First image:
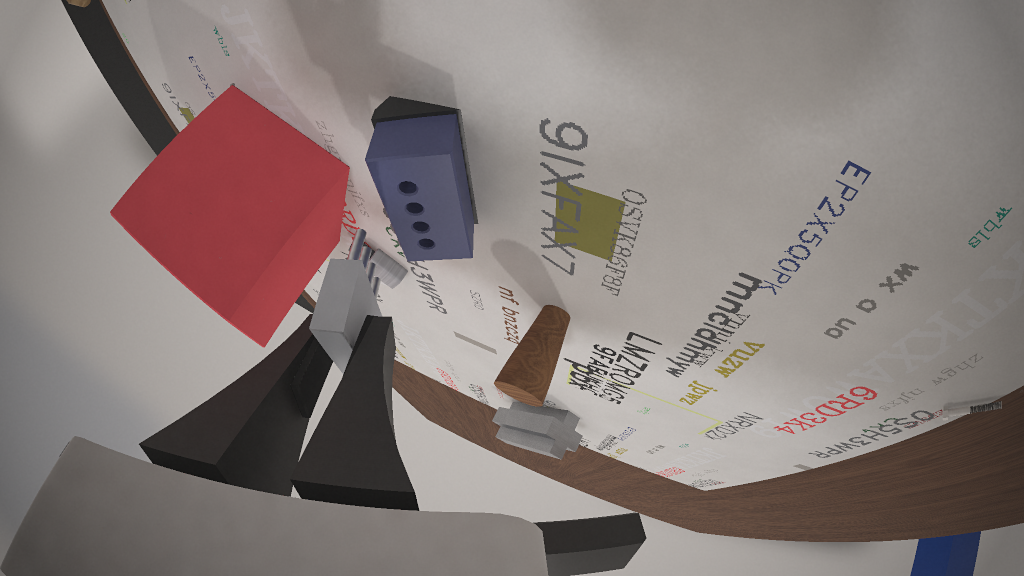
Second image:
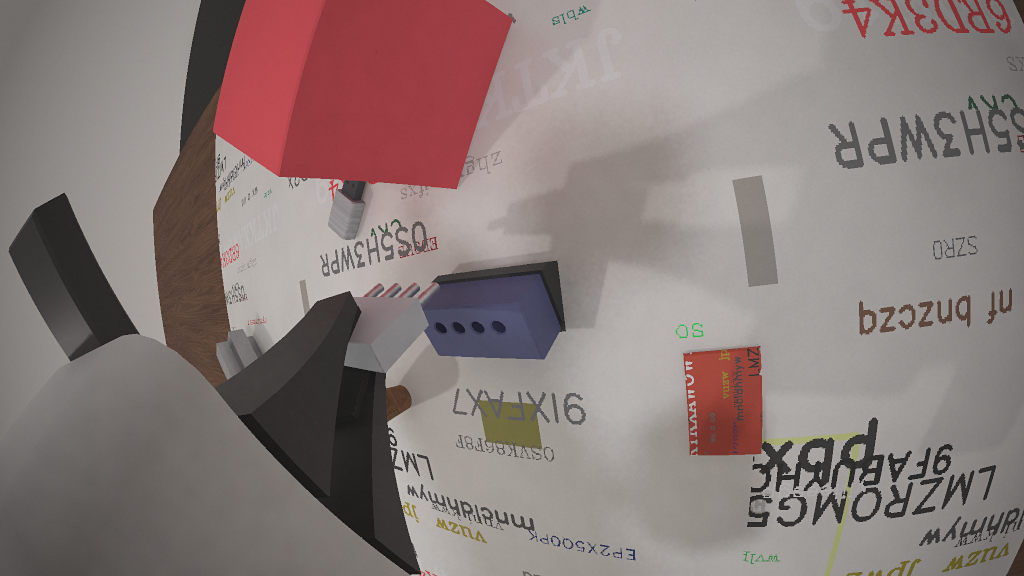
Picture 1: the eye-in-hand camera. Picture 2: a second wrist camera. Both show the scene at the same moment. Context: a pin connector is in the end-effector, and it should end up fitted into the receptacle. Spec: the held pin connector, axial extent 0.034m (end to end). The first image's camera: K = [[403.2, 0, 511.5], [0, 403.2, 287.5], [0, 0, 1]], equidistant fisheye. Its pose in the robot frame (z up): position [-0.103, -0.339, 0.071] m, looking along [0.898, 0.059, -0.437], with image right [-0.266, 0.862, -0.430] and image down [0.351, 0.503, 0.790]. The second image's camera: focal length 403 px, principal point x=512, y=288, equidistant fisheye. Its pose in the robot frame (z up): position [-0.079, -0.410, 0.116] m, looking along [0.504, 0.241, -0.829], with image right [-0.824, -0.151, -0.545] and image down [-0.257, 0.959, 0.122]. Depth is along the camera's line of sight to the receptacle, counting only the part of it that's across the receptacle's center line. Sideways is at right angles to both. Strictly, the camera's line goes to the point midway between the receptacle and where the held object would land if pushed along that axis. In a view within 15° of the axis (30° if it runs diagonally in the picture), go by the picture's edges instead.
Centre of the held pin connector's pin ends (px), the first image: x=369, y=257
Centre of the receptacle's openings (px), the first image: x=417, y=218
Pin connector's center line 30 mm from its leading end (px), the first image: x=347, y=345
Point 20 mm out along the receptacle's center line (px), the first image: x=409, y=281
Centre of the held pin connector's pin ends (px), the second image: x=406, y=287
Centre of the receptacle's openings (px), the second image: x=467, y=328
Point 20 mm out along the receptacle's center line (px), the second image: x=433, y=371
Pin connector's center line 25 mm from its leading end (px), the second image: x=356, y=333
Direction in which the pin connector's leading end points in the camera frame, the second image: [0.39, -0.52, 0.76]
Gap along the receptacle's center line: 2 mm
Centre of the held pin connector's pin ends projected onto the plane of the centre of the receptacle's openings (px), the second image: x=410, y=283
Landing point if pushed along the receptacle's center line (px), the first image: x=370, y=251

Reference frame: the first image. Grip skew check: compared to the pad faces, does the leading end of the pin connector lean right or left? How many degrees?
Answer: Right, 3 degrees

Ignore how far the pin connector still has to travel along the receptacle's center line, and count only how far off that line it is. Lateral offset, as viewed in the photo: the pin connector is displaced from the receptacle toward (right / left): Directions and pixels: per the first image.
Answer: Left

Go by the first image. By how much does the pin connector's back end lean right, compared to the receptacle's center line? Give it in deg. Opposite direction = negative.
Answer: -4

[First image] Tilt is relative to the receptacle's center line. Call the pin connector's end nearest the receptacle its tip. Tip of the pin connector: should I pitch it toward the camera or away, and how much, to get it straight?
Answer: Toward, 2°

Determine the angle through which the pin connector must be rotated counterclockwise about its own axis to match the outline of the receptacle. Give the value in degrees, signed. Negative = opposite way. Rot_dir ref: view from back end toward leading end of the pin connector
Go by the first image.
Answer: 7

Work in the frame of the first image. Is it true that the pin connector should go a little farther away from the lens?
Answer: No
